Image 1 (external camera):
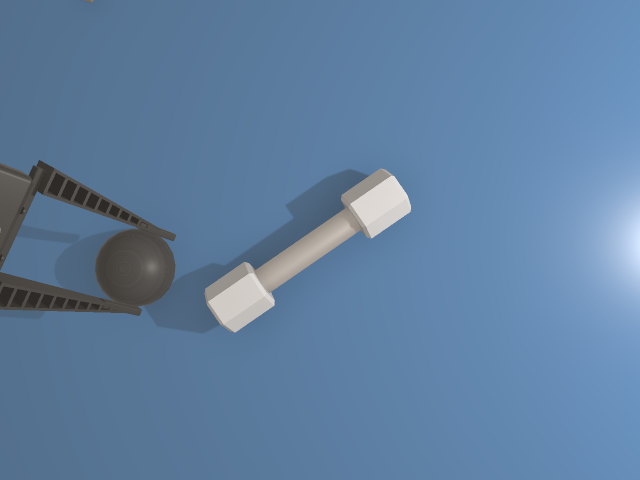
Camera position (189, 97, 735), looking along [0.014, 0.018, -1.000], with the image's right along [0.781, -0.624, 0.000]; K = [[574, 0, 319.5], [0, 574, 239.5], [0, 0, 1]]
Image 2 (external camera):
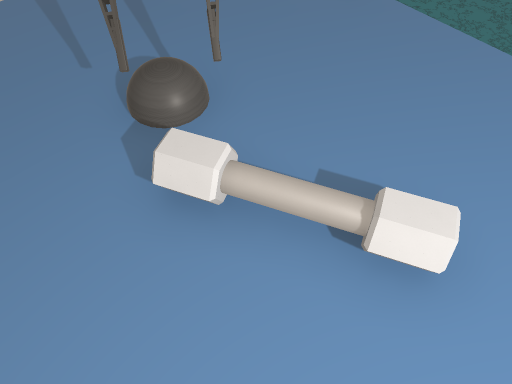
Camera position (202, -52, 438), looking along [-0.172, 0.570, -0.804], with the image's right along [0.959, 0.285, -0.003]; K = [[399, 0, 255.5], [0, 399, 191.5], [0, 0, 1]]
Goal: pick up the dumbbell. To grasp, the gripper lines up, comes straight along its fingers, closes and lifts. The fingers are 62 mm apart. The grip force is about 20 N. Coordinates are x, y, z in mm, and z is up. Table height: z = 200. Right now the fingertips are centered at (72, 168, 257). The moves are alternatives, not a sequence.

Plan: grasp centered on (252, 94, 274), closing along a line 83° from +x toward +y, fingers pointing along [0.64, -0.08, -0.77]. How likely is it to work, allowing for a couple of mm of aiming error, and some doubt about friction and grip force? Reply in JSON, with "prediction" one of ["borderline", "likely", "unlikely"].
{"prediction": "unlikely"}

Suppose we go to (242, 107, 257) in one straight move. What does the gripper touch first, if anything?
Nothing

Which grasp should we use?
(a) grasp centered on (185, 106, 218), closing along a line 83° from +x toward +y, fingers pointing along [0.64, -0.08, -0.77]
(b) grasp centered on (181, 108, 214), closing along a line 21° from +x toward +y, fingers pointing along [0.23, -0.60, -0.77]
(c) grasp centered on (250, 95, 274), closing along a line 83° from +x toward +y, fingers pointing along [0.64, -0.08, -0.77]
(a)

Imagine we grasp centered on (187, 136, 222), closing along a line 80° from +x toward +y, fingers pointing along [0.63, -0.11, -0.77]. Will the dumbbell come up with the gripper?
No.

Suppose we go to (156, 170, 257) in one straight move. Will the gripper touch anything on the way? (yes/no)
no

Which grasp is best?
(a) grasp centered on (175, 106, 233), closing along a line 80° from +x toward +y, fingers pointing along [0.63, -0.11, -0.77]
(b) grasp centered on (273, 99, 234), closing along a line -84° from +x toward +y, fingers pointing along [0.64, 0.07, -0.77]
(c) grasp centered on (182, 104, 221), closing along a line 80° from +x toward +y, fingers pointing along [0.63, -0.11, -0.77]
(c)

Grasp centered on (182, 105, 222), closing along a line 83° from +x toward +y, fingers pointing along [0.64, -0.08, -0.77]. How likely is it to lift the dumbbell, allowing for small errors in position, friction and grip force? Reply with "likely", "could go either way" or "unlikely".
likely
